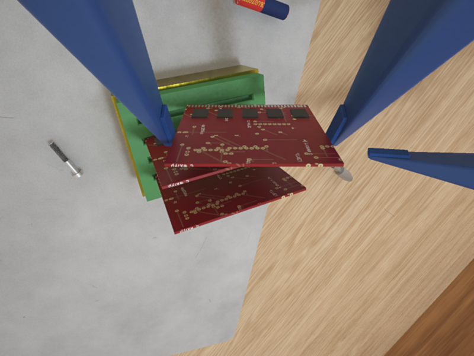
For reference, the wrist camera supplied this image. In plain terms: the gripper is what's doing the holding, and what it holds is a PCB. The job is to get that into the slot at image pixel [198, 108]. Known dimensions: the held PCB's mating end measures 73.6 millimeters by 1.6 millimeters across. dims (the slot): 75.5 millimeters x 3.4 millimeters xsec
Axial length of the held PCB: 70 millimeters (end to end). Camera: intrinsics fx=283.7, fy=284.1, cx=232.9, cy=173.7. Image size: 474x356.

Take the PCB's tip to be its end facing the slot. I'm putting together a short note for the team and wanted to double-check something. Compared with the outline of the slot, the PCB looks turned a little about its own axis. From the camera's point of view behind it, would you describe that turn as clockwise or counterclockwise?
Clockwise
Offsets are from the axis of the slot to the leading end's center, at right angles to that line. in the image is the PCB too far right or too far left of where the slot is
too far right
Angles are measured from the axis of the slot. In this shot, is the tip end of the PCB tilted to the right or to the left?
It's tilted to the right.
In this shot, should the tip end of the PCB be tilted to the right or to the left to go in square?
It should be tilted to the left.
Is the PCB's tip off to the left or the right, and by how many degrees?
The right, 21.7°
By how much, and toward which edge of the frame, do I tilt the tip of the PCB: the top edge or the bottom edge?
7.0° toward the bottom edge
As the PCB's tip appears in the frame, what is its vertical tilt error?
Tip tilted up
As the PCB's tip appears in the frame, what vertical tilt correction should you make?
Tip tilted down
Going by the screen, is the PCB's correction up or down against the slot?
The correction is down on the screen.
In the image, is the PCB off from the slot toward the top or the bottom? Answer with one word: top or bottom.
top
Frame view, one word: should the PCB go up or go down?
down
